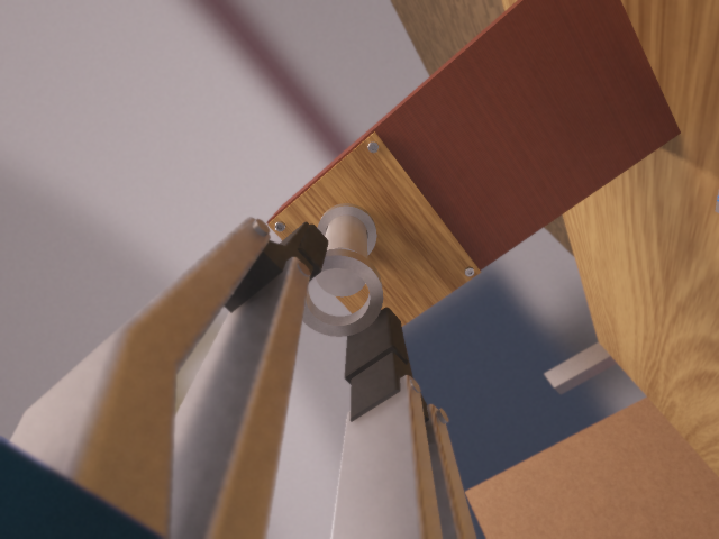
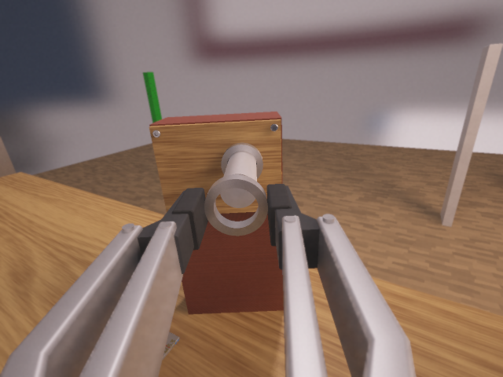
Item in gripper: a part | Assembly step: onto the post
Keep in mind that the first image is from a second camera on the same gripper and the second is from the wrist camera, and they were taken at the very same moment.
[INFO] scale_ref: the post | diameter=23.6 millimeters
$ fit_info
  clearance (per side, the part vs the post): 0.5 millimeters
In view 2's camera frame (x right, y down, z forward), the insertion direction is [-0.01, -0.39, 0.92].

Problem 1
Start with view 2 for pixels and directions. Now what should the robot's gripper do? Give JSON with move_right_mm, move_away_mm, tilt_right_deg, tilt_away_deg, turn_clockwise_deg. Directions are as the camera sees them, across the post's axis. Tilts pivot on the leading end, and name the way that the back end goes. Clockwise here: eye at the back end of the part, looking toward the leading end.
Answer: {"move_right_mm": 0.0, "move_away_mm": 0.1, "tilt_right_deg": 0, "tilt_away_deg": 0, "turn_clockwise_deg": 0}
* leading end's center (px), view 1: (339, 289)
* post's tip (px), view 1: (341, 272)
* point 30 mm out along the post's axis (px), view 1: (337, 305)
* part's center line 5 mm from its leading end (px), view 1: (338, 295)
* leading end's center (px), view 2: (237, 202)
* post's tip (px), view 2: (238, 191)
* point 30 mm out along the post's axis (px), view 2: (235, 214)
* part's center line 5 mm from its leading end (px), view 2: (236, 206)
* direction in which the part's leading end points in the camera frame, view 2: [-0.01, -0.39, 0.92]
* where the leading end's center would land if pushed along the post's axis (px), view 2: (238, 191)
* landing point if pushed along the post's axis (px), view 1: (341, 273)
